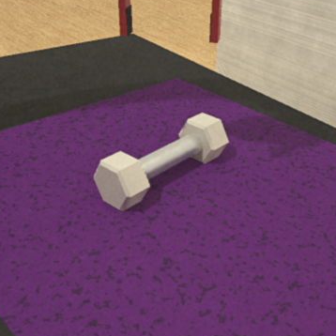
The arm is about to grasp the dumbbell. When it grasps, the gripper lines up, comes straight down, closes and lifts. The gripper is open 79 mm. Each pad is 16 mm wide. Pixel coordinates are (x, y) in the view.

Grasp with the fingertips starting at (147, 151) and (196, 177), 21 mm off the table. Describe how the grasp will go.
It's held firmly, and lifts cleanly.
